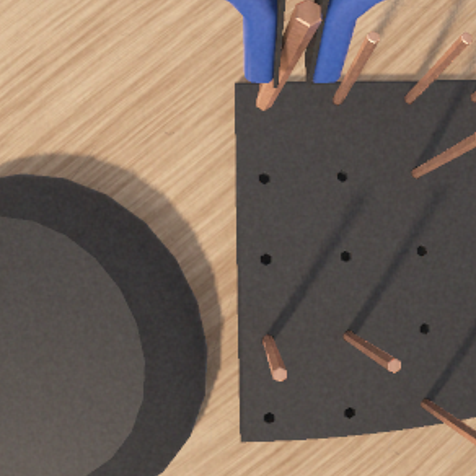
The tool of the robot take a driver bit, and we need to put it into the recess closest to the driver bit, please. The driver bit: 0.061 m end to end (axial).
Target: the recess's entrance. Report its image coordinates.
(264, 178)

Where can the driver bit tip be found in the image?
(263, 102)

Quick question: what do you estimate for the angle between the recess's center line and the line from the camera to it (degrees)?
9

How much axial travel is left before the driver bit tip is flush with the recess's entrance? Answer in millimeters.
Hard to tell when looking along the axis: probably 61 to 80 mm. A side view would help.

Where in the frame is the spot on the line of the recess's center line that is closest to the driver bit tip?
(277, 133)

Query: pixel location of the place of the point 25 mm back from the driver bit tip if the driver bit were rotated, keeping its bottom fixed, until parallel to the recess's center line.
(269, 63)

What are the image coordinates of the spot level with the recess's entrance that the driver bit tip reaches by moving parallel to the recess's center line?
(256, 157)

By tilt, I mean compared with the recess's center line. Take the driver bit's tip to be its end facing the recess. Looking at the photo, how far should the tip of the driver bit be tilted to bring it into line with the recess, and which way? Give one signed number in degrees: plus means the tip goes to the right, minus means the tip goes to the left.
3°

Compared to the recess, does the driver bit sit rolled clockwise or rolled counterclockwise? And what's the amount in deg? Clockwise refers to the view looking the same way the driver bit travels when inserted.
Hard to tell from this view: probably between 8° clockwise and 28° counterclockwise. A closer look or another angle would help.

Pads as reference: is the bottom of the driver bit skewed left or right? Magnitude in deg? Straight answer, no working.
4° left

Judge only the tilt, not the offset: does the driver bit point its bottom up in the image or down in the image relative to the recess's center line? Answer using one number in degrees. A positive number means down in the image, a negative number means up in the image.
-7

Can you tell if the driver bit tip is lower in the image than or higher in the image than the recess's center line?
Higher

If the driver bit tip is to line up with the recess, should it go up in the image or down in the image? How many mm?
7.2 mm down
